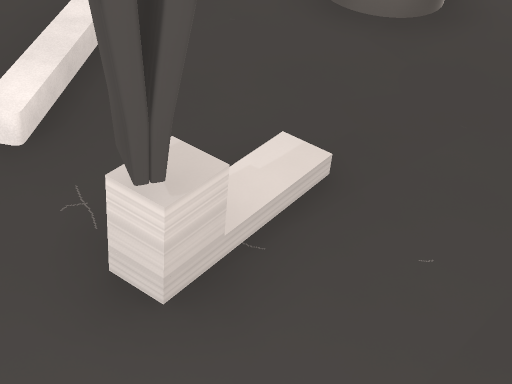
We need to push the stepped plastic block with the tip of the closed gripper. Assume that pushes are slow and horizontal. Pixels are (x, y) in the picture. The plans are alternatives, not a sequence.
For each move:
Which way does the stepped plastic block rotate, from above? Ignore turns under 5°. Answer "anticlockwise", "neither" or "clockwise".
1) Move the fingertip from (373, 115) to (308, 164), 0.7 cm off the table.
neither
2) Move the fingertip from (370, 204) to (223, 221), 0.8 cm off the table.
anticlockwise
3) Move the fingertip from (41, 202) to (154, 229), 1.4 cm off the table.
anticlockwise
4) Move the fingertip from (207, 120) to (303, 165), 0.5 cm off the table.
clockwise
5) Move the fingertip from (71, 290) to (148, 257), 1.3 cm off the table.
neither
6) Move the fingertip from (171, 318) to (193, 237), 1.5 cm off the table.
clockwise
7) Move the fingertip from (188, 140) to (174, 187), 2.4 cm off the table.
anticlockwise
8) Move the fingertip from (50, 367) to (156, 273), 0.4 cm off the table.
neither
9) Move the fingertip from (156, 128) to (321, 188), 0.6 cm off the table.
clockwise
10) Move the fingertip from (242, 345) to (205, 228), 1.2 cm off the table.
clockwise
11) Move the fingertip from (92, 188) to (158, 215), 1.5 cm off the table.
anticlockwise
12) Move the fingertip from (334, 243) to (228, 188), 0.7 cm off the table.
anticlockwise
